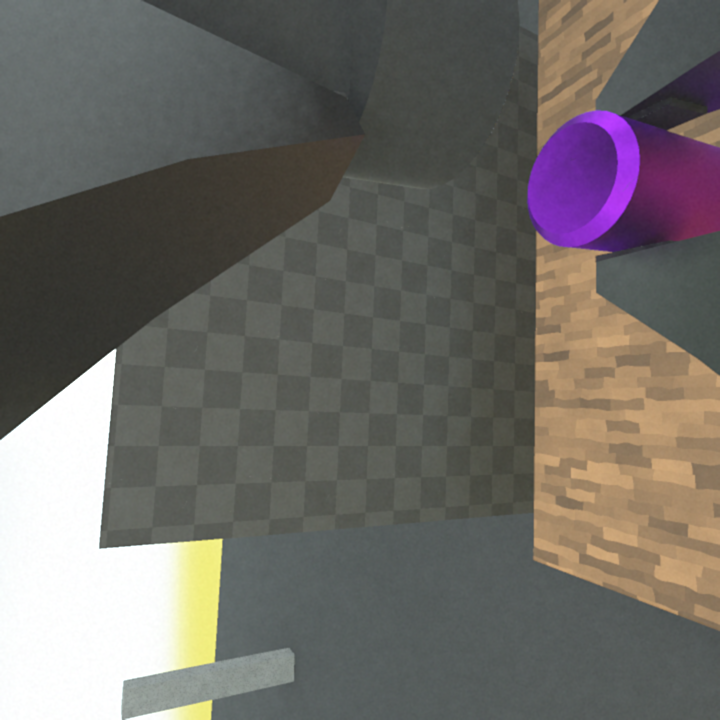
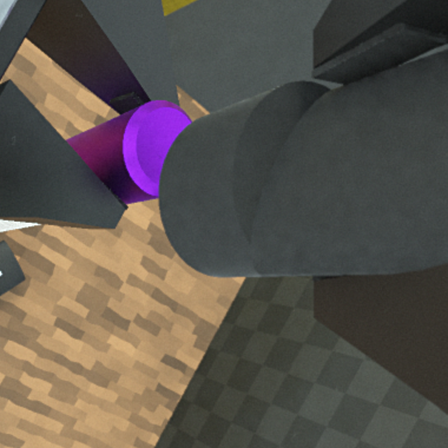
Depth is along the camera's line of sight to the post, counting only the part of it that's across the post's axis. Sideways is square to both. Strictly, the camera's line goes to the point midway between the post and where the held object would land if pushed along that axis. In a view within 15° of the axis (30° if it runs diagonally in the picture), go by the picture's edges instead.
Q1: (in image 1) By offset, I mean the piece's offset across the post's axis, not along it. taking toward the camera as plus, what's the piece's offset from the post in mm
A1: -10 mm
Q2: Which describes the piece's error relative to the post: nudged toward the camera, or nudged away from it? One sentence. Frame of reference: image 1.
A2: It's nudged away from the camera.
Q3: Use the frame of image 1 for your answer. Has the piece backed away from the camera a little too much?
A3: Yes
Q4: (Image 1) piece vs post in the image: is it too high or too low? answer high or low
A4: high
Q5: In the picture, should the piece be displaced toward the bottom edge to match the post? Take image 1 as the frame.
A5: Yes
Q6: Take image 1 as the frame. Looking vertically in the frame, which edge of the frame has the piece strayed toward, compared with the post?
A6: The top edge
